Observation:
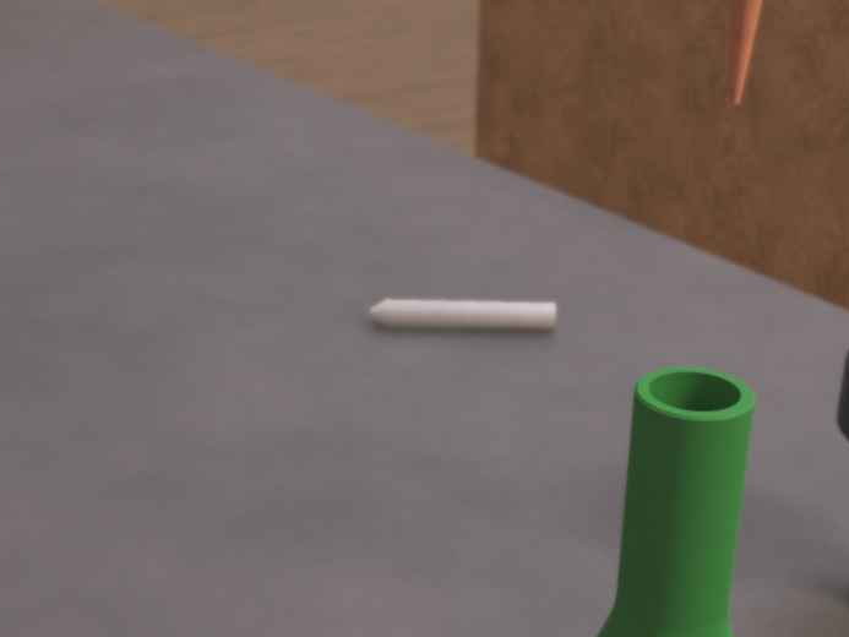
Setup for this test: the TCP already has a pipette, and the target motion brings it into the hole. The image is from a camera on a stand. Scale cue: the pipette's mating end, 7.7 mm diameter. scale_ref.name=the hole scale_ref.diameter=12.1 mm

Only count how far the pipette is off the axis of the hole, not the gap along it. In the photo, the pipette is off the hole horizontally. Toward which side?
The right side
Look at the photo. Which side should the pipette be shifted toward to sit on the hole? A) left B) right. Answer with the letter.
A
